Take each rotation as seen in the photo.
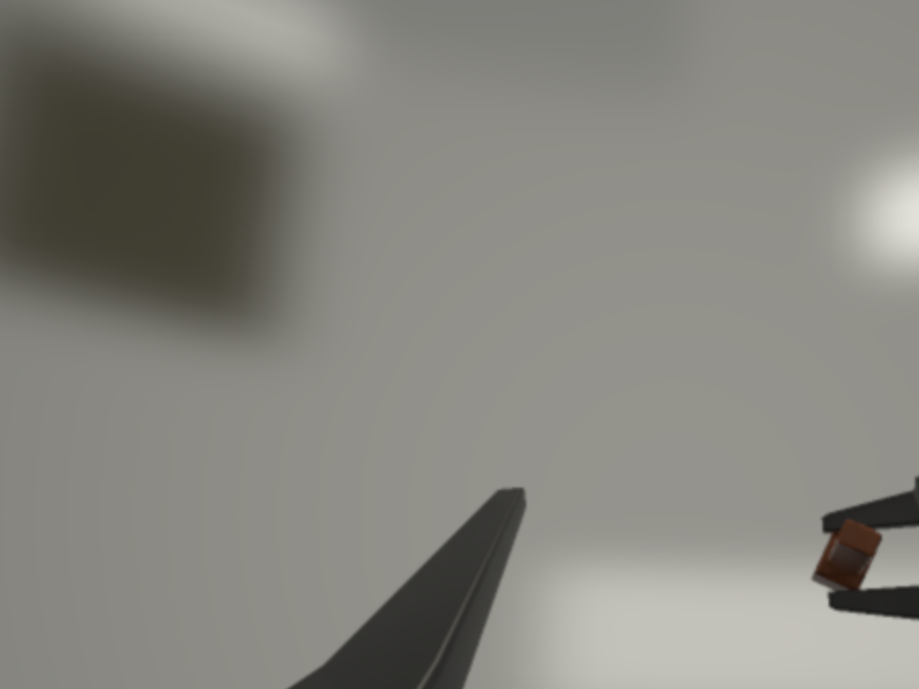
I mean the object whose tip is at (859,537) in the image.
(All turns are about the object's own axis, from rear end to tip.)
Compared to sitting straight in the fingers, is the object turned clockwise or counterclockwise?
clockwise
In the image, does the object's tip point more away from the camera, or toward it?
toward
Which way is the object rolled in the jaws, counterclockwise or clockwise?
clockwise
